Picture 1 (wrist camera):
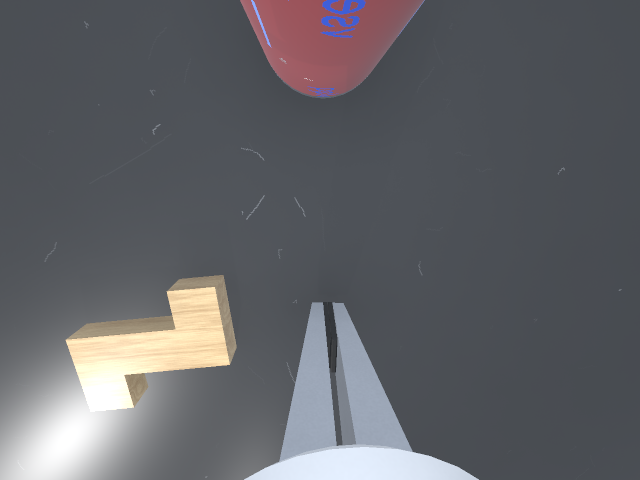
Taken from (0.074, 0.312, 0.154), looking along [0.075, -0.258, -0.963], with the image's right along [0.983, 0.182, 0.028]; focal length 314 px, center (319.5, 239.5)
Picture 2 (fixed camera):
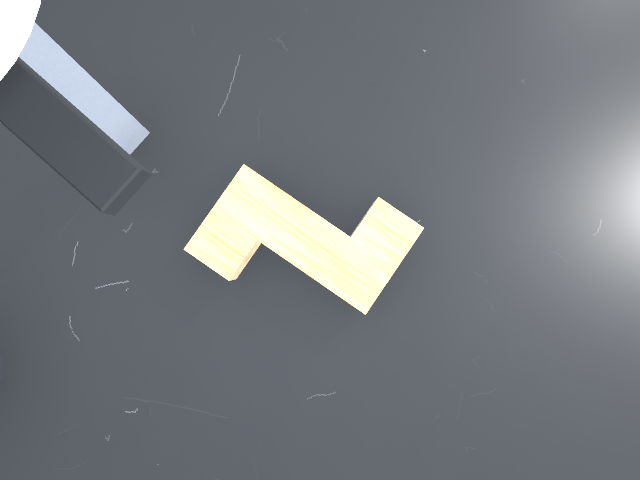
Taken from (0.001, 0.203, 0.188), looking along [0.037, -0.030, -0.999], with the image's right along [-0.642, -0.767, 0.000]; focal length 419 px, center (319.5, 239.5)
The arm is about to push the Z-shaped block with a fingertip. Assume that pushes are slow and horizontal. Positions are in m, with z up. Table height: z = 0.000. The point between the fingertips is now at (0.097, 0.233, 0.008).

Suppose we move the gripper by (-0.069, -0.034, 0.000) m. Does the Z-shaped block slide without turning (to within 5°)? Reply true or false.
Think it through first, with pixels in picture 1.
The push goes from (327, 315) to (186, 353).
In picture 1, it goes mostly left.
The center of mass is at (156, 343).
The push's line passes below the center of mass.
Pushing left, below the center of mass, turns it clockwise.
Answer: false

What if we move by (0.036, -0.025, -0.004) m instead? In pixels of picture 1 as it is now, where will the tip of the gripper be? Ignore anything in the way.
(382, 362)

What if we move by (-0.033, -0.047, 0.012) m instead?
(246, 398)

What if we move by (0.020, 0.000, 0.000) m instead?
(365, 321)

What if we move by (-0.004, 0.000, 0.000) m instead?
(319, 313)
